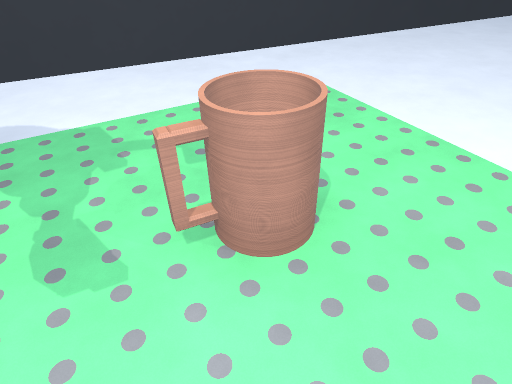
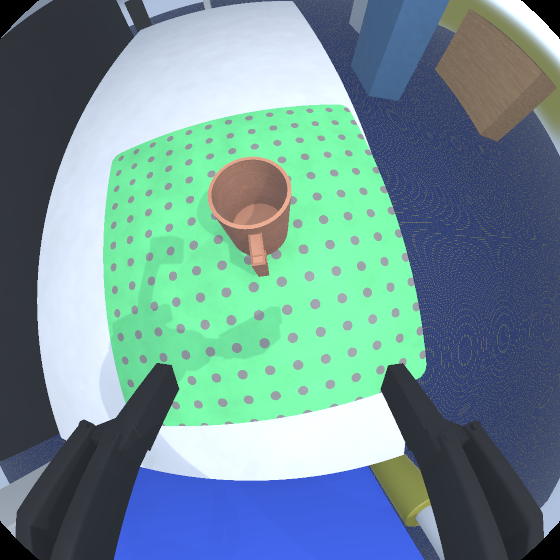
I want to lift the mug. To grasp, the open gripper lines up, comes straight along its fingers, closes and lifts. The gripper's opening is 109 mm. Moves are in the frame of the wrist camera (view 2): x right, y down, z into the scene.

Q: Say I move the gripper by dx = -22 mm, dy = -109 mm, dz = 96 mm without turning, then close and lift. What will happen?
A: It's held firmly, and lifts cleanly.
